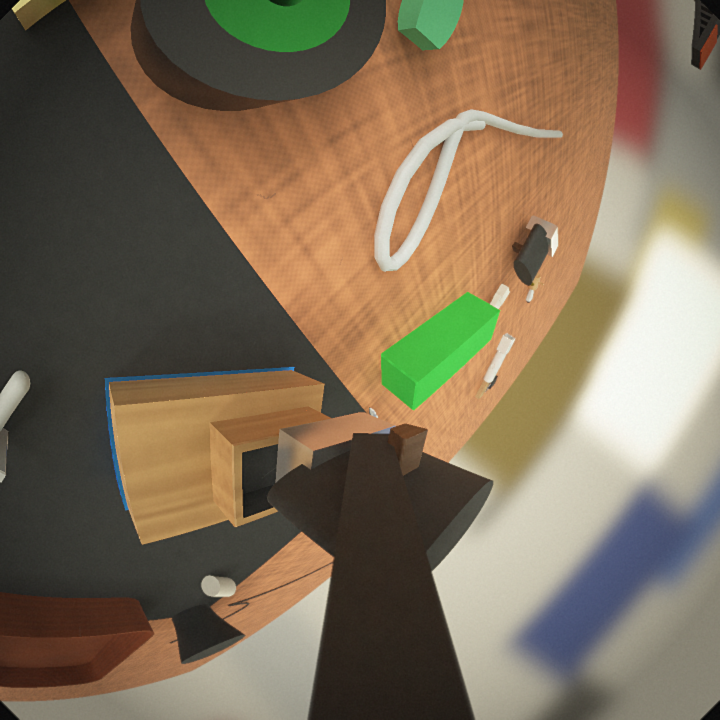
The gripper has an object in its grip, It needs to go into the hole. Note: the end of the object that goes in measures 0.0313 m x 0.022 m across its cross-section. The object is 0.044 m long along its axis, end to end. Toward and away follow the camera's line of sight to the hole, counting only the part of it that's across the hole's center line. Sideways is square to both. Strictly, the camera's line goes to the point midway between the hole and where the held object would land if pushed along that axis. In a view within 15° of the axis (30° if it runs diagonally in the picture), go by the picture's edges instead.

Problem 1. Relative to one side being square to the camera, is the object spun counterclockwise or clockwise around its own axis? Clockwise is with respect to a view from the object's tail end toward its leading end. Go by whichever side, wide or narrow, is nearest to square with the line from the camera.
counterclockwise

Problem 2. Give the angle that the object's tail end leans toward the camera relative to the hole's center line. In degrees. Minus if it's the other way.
0

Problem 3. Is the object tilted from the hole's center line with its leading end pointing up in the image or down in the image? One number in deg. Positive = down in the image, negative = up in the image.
0

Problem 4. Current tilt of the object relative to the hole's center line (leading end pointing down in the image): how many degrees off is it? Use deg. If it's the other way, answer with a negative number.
0

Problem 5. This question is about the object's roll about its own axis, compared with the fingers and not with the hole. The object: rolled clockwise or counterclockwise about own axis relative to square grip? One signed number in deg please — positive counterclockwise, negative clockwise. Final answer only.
-13
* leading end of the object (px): (319, 453)
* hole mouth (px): (288, 473)
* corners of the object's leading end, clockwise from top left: (279, 428), (358, 412), (348, 470), (274, 497)
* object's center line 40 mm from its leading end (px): (442, 521)
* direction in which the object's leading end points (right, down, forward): [-0.75, -0.22, 0.62]
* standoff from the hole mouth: 6.0 mm
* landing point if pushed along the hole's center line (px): (305, 444)
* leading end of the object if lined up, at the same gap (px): (300, 483)
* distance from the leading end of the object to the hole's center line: 10.3 mm
